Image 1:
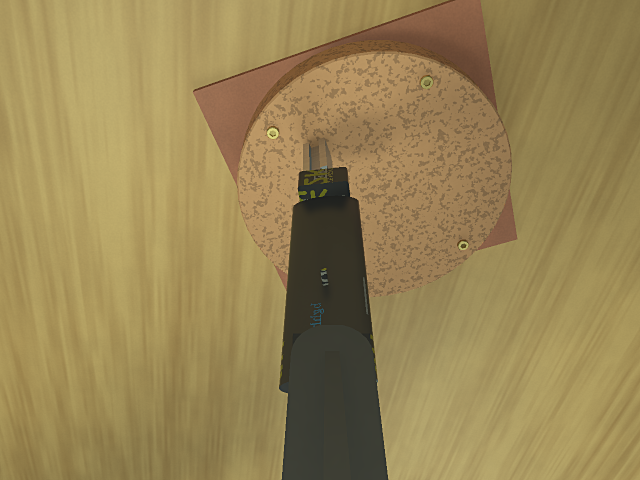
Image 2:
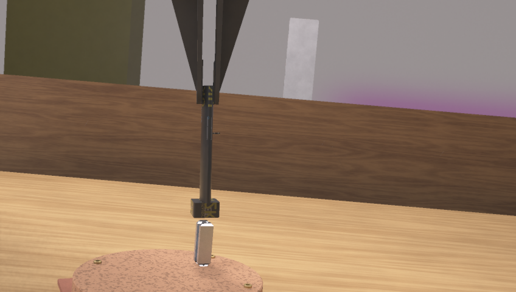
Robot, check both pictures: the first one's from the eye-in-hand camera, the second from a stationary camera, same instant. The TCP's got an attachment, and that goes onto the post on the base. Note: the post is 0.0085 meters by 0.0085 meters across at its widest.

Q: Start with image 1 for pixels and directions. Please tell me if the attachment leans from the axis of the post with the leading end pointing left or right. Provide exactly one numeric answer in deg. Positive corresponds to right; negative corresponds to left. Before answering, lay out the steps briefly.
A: Leading end at (325, 189)
50 mm back along its center line: (326, 290)
If it were straight, that would be at (332, 282)
The difference has a component of 6.3 px left
At about 3.92 px/mm, that's 6.3 / 3.92 = 1.6 mm
Its rear end leans asin(1.6 / 50) = 2° that way, so its leading end points right
=> 2
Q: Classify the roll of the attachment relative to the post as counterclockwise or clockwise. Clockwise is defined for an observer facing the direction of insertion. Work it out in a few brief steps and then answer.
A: Across its leading end, its midline runs from (301, 192) to (349, 187)
Matched to the post, that would run from (302, 196) to (348, 183)
So it's rolled about 12° clockwise
=> Clockwise
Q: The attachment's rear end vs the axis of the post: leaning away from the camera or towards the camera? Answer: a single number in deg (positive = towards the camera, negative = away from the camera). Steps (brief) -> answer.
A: If it were straight, the attachment would be seen about 28° from end-on
It's seen about 31° from end-on
Its rear end leans 31 - 28 = 3° away from the camera, so its leading end points towards the camera
=> -3
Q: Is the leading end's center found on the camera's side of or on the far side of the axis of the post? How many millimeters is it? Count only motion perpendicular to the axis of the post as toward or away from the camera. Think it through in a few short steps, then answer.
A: Image 1: leading end at (325, 189), post at (319, 182)
Image 2: leading end at (204, 215), post at (205, 221)
Let g be the gap along the axis, d the offset away from image 1's camera, and s the offset to the right in image 1
s ≈ 2.0 mm
In image 1 it looks 2.5 mm out along the axis: 0.46 g + 0.89 d - 0.01 s = 2.5
In image 2 it looks 3.5 mm out along the axis: 0.98 g - 0.02 d - 0.22 s = 3.5
Solving: g = 4.0 mm, d = 0.7 mm
=> 0.7 mm to the far side
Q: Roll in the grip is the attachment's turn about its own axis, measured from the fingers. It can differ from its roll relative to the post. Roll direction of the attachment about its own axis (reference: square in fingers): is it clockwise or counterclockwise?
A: Counterclockwise
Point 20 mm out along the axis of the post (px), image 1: (320, 212)
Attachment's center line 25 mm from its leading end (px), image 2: (205, 175)
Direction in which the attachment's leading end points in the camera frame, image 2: [-0.03, 1.00, 0.06]
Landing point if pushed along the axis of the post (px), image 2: (204, 222)
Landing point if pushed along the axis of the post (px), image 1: (325, 183)
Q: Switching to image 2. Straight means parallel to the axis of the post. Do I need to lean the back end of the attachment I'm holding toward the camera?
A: Yes.
